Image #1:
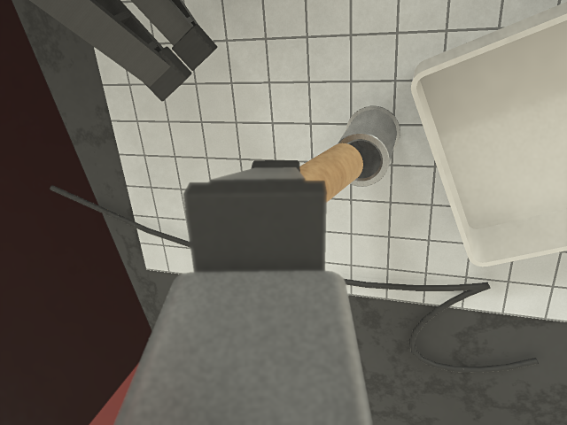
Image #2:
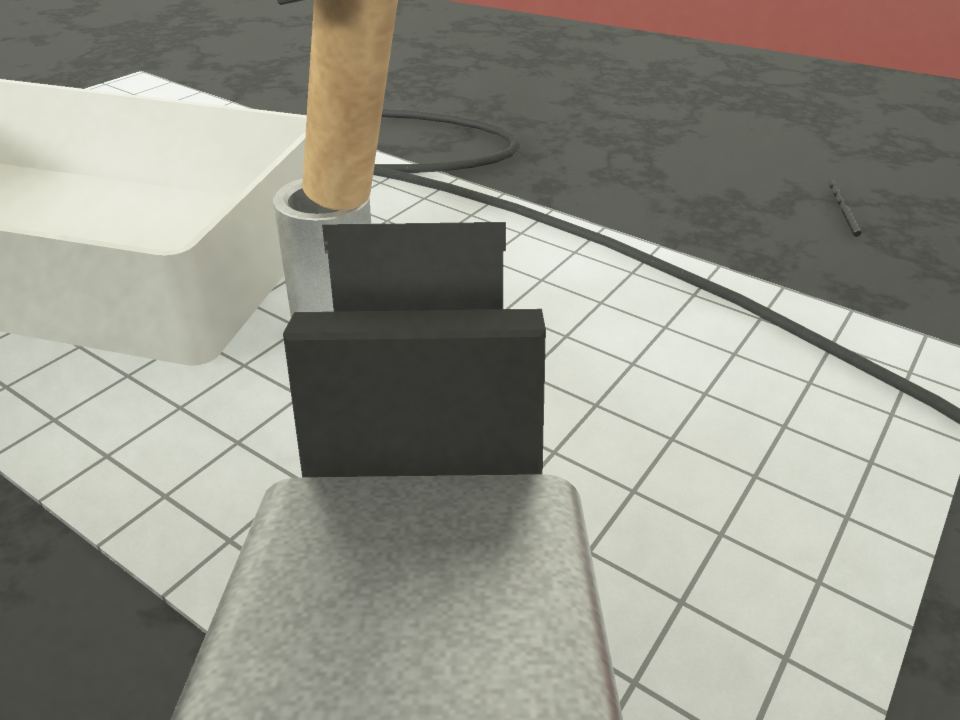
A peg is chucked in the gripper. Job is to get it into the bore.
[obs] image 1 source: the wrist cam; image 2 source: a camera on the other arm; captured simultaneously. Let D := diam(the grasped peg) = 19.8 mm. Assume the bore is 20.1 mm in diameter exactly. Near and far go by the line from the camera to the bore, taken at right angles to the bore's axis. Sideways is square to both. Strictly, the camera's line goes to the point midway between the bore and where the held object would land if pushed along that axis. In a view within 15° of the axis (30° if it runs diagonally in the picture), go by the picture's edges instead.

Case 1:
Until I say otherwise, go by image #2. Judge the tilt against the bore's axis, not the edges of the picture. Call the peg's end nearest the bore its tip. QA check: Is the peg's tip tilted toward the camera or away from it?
The tip is tilted 11° away from the camera.
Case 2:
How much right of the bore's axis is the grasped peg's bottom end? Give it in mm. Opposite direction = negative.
4.4
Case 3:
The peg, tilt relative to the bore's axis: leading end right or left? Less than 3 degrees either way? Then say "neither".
Left
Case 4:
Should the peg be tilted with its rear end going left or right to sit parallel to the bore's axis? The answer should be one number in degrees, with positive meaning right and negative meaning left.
-9
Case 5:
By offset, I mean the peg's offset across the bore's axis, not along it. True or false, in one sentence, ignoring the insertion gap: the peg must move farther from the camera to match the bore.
True, it must move farther from the camera.
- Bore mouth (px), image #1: (360, 160)
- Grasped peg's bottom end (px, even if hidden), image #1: (346, 161)
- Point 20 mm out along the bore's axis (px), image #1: (353, 174)
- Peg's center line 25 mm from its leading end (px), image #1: (323, 177)
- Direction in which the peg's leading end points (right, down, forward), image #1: [0.51, -0.37, 0.77]
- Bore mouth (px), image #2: (321, 195)
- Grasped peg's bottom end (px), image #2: (336, 193)
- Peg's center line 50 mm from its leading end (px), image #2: (352, 31)
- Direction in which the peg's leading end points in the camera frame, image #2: [-0.21, 0.66, 0.72]
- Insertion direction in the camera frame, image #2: [-0.02, 0.78, 0.62]
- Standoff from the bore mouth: 3.1 mm
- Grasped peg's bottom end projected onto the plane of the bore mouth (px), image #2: (337, 202)
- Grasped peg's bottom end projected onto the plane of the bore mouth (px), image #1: (347, 159)
